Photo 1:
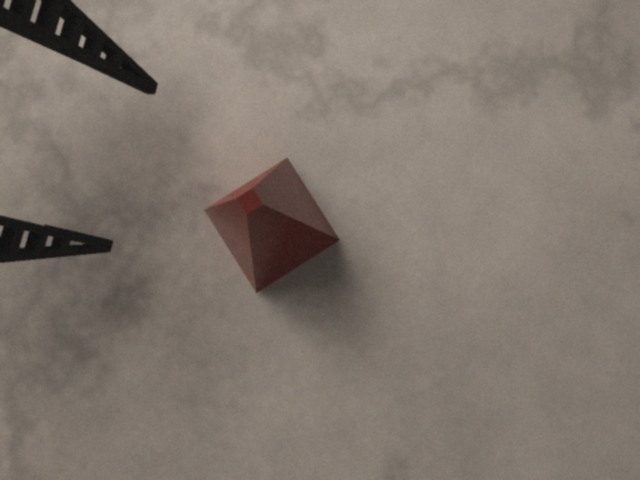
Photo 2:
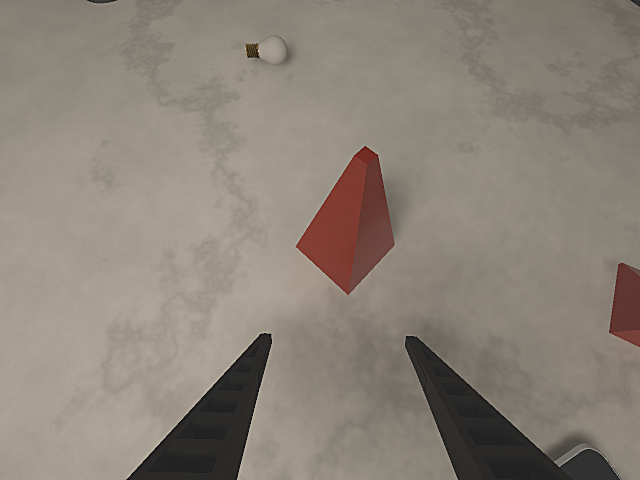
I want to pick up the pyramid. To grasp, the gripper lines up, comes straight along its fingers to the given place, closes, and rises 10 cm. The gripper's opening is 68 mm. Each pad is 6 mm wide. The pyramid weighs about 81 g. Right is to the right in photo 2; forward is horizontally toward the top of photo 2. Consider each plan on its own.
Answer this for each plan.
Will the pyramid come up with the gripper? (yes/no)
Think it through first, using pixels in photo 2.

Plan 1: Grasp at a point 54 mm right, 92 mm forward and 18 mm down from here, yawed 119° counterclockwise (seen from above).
Open fingertips: (383, 167) and (439, 242)
Their height above the table: 14 mm
Way in: clear.
Between the pads: nothing. They close 41 mm to the side of it.
Answer: no

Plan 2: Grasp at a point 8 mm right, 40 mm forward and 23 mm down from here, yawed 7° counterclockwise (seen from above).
Open fingertips: (293, 281) and (398, 270)
Their height above the table: 9 mm
Way in: clear.
The fingers overlap it by 10 mm from their tips.
They meet a corner or a slope.
That's too steep for friction to hold.
Answer: no

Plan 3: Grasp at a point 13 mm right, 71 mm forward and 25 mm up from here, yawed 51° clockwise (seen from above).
Open fingertips: (323, 152) and (409, 240)
Their height above the table: 57 mm
Way in: clear.
The fingers overlap it by 27 mm from their tips.
Width at the pads: 24 mm
Once gripped, the pads press on it about 15° from head-on.
Weight: about 81 g
Center of mass: (349, 229)
The pads can hold that.
Answer: yes
